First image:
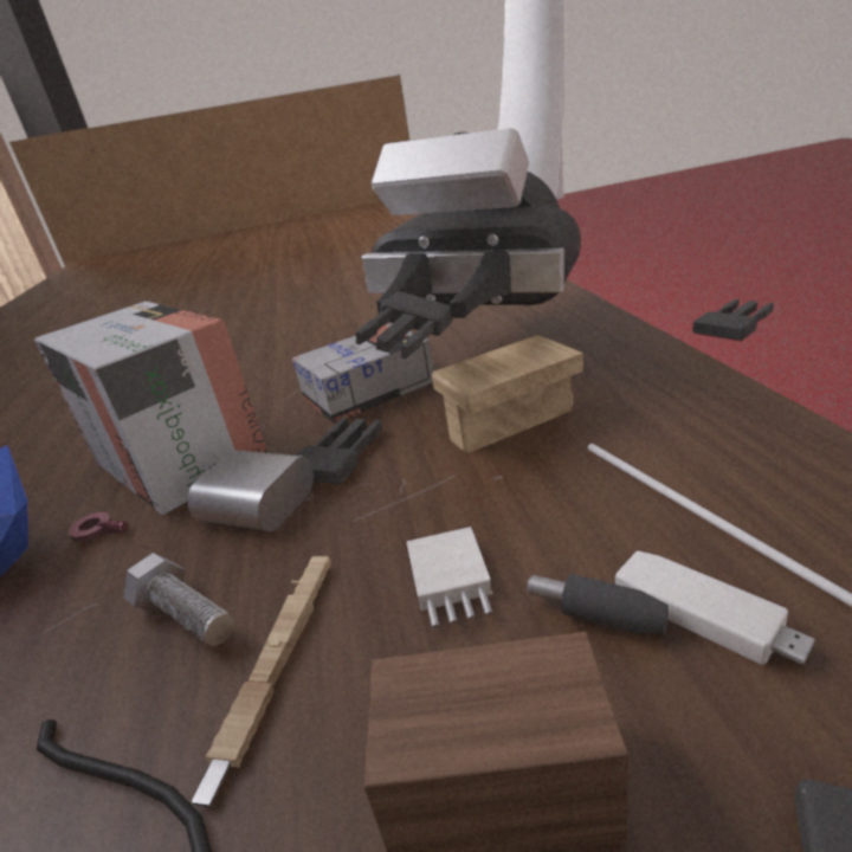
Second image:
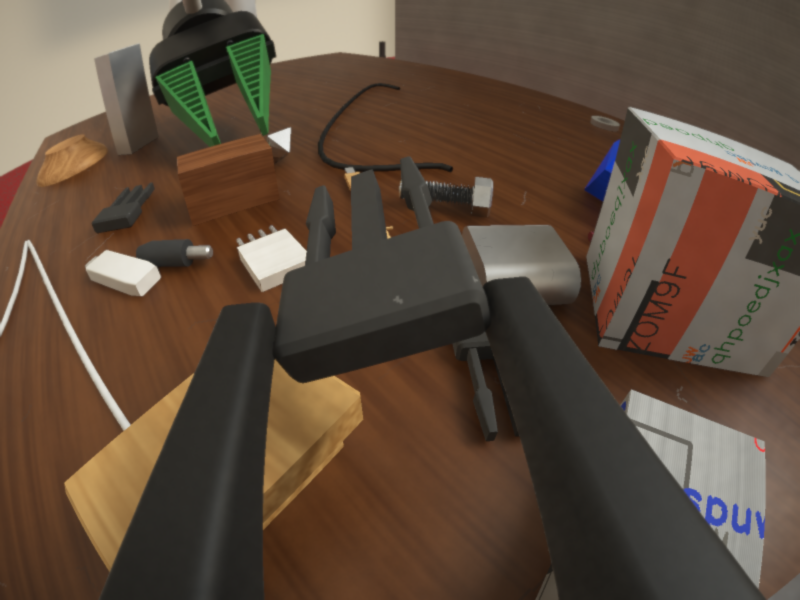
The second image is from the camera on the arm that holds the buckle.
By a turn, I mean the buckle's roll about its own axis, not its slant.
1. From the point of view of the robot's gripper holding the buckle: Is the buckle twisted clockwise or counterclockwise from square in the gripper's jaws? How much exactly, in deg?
counterclockwise, 15°

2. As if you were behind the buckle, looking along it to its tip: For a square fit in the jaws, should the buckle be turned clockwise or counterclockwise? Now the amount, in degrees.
clockwise, 15°

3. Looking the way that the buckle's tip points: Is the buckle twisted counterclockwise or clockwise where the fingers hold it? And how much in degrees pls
counterclockwise, 15°

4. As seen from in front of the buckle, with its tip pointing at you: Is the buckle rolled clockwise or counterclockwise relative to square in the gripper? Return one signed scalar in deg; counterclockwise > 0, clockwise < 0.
-15
